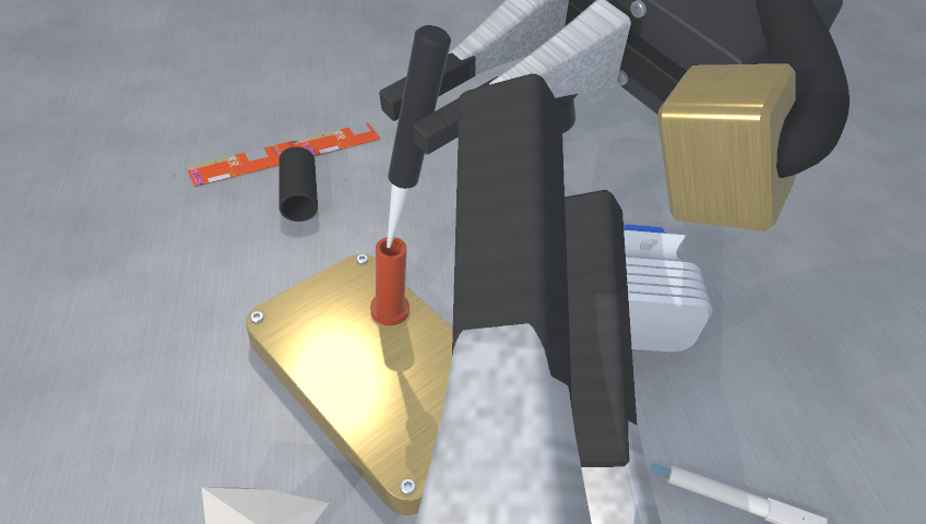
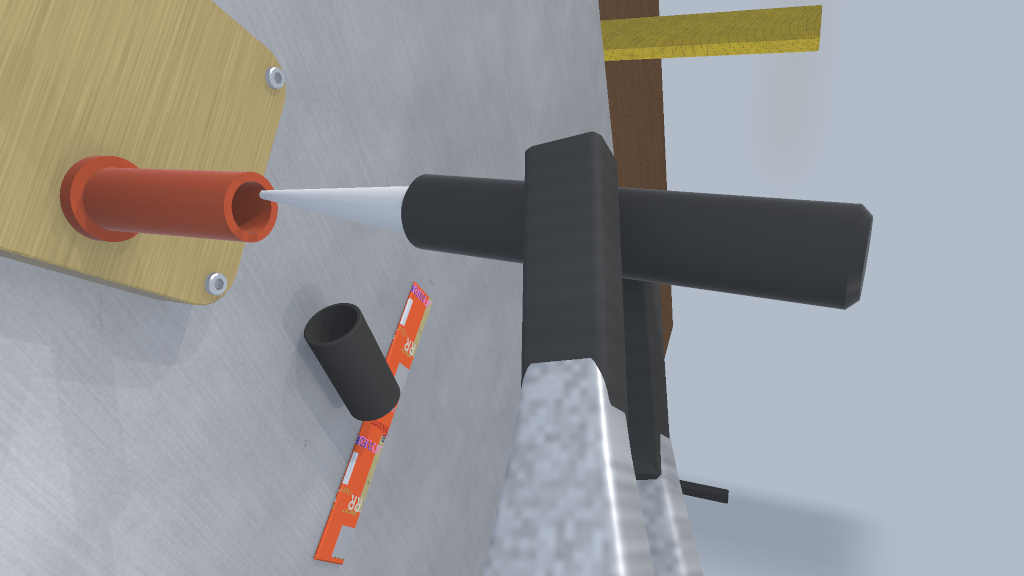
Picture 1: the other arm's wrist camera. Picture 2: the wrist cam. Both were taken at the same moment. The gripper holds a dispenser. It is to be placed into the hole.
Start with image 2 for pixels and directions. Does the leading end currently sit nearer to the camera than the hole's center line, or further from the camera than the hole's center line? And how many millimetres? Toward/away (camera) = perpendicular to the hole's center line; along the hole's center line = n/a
0 mm

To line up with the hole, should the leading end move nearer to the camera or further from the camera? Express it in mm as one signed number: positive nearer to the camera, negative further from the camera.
0

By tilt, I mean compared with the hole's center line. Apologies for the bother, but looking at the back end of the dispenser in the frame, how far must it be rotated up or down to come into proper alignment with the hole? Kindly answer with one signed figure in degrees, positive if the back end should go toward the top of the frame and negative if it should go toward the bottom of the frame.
+2.3°

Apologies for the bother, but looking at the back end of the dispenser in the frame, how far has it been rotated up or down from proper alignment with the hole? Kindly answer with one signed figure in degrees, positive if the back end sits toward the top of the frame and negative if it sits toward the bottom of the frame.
-2.3°

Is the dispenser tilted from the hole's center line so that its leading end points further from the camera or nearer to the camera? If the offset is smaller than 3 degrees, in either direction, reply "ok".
further

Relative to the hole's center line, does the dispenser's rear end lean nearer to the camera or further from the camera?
nearer
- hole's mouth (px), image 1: [391, 247]
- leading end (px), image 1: [388, 246]
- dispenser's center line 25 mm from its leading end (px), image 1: [399, 193]
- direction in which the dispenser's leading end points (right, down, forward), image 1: [-0.22, 0.66, 0.72]
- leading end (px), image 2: [263, 194]
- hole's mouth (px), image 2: [252, 207]
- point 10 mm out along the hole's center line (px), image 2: [303, 210]
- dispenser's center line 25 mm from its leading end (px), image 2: [386, 207]
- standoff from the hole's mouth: 2 mm
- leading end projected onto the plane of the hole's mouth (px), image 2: [251, 194]
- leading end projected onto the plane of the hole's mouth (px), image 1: [388, 251]

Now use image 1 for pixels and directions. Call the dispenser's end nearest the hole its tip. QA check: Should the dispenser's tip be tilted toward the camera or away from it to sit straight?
The tip should be tilted 1.8° toward the camera.

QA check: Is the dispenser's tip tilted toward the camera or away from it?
The tip is tilted 1.8° away from the camera.

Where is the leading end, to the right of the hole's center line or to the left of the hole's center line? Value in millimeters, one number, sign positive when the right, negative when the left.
-1
